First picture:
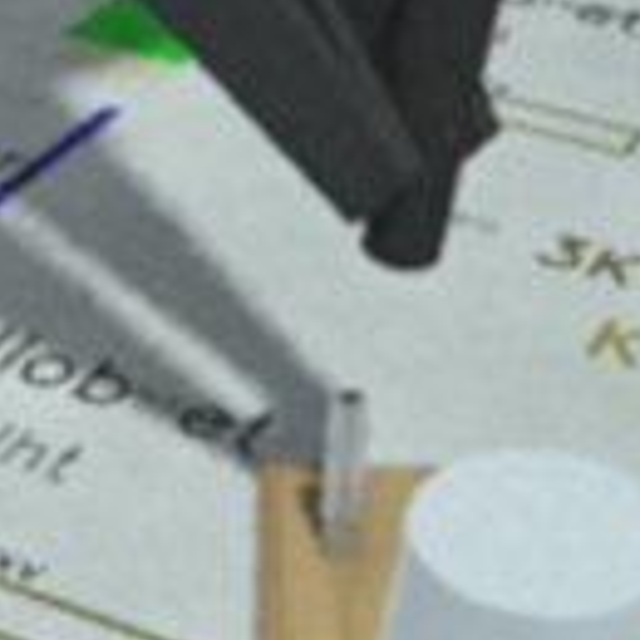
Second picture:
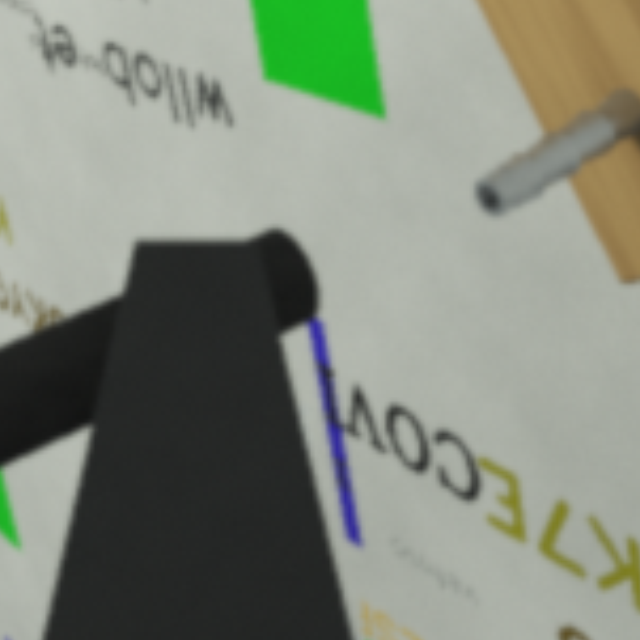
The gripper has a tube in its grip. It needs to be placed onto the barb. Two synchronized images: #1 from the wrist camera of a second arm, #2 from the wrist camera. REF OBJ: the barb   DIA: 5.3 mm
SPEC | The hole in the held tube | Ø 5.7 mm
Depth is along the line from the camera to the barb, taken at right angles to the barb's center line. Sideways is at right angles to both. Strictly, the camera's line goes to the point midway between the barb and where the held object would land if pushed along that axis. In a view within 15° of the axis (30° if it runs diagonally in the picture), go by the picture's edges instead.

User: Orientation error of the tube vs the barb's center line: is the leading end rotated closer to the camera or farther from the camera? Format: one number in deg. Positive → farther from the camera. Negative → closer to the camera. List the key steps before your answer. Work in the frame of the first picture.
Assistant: Leading end at (400, 249)
20 mm back along its center line: (434, 95)
If it were straight, that would be at (414, 86)
The difference has a component of 6.7 px closer to the camera
At about 4.17 px/mm, that's 6.7 / 4.17 = 1.6 mm
Its tail end leans asin(1.6 / 20) = 5° that way, so its leading end points farther from the camera
Final answer: 5
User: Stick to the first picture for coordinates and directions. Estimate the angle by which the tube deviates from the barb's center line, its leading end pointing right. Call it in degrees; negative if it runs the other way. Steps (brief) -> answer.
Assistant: Leading end at (400, 249)
20 mm back along its center line: (434, 95)
If it were straight, that would be at (414, 86)
The difference has a component of 20.7 px right
At about 9.36 px/mm, that's 20.7 / 9.36 = 2.2 mm
Its tail end leans asin(2.2 / 20) = 6° that way, so its leading end points left
Final answer: -6
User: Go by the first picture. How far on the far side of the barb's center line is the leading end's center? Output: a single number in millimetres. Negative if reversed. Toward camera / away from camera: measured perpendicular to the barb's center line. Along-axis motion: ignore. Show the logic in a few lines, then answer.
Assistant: The first picture: leading end at (400, 249), barb at (349, 397)
The second picture: leading end at (293, 273), barb at (489, 198)
Let g be the gap along the axis, d the offset away from the first picture's camera, and s the offset to the right in the first picture
s ≈ 4.7 mm
In the first picture it looks 17.0 mm out along the axis: 0.83 g + 0.56 d - 0.01 s = 17.0
In the second picture it looks -3.8 mm across the axis (down is positive): 0.97 d - 0.26 s = -3.8
Solving: g = 22.3 mm, d = -2.7 mm
Final answer: -2.7
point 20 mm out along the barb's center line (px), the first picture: (359, 253)
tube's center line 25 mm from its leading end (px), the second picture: (65, 377)
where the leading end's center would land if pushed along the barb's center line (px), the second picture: (449, 178)
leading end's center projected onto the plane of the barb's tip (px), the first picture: (387, 412)
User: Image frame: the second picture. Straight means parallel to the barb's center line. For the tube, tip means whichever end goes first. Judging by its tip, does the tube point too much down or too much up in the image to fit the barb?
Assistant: down
